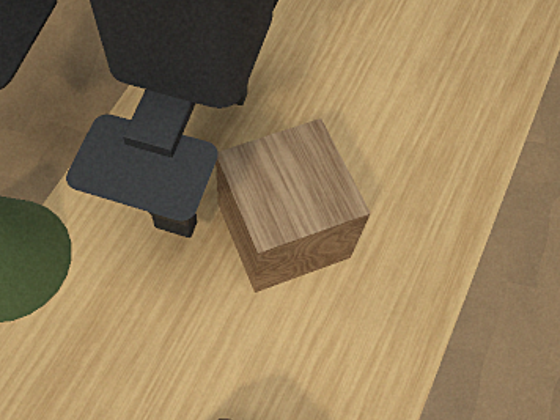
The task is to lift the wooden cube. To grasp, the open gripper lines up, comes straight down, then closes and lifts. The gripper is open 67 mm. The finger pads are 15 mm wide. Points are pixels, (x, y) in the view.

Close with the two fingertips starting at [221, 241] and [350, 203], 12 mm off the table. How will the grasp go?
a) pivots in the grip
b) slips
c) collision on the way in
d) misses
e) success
e
